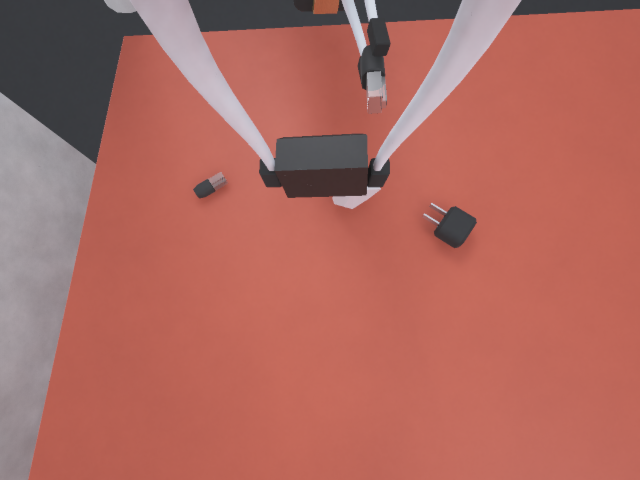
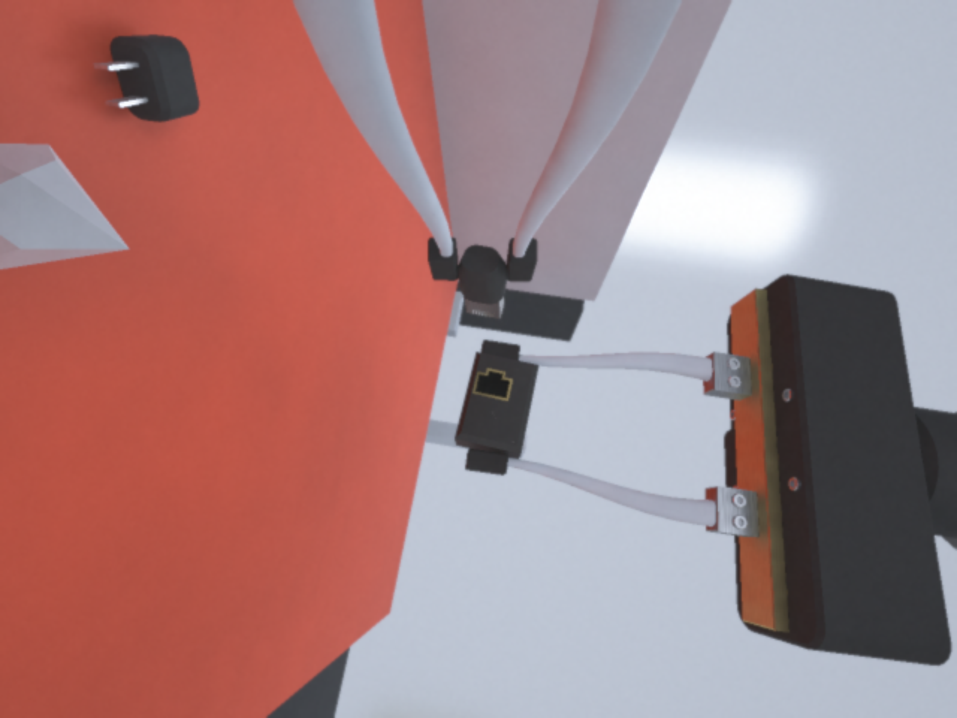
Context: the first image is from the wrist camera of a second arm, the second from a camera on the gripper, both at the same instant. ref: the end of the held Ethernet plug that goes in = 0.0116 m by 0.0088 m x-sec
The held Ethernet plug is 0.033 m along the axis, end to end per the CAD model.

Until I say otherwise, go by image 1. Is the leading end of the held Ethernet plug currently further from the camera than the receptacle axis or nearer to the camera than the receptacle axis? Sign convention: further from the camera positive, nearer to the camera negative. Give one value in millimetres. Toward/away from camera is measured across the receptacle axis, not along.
7
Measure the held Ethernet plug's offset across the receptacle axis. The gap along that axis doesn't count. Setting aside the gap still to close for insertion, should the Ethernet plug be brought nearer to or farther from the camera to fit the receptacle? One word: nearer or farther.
nearer
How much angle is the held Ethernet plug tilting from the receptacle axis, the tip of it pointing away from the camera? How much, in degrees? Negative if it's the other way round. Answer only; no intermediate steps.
-2
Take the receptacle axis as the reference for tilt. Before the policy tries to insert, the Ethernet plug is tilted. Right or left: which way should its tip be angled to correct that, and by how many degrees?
Left, 2 degrees
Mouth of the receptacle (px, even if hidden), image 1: [335, 153]
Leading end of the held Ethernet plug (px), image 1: [375, 105]
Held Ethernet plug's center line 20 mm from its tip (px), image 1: [372, 72]
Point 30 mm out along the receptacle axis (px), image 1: [335, 95]
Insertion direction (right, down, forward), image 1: [-0.02, 0.96, -0.29]
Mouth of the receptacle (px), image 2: [492, 386]
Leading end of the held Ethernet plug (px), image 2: [485, 307]
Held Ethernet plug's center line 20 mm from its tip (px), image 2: [482, 279]
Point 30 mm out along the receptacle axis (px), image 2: [494, 359]
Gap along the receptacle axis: 29 mm
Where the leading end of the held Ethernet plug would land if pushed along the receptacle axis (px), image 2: [485, 339]
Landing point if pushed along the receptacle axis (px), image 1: [377, 159]
